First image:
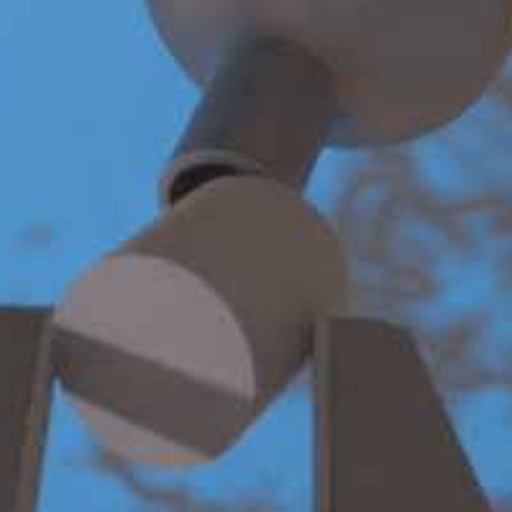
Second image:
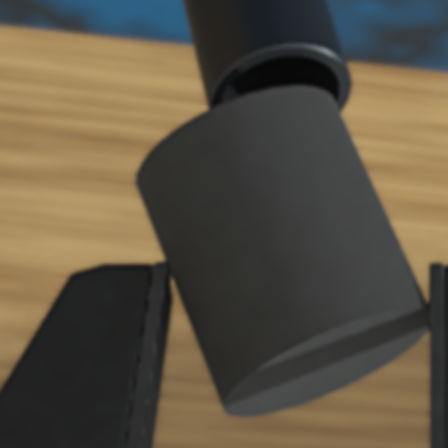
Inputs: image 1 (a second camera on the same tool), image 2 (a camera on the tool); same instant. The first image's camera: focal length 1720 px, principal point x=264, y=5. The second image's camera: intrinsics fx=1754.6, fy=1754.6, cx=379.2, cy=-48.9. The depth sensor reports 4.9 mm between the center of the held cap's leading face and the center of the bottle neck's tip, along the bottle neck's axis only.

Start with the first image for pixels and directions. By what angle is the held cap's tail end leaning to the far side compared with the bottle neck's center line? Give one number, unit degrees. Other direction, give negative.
-14
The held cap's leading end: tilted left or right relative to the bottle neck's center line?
right
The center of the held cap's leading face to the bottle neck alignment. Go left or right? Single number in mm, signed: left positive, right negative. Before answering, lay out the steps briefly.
Leading end at x=257, y=271, bottle neck at x=222, y=208
Gap along the axis ≈ 4.9 mm
Pushed straight on, it lands at x=273, y=232
Its miss has a component of 56.3 px right
Scale that way ≈ 11.96 px/mm
Offset = 56.3 / 11.96 = 4.7 mm
=> +4.7
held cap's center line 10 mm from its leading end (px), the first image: x=203, y=317
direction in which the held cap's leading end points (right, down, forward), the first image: [0.41, -0.22, 0.89]
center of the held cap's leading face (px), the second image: x=235, y=142
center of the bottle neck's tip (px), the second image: x=281, y=98
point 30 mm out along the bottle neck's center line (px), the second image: x=369, y=418
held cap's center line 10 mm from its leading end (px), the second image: x=284, y=257
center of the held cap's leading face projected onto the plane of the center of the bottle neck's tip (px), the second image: x=224, y=96
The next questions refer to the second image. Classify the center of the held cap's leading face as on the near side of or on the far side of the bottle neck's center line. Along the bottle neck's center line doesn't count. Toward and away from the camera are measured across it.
near side
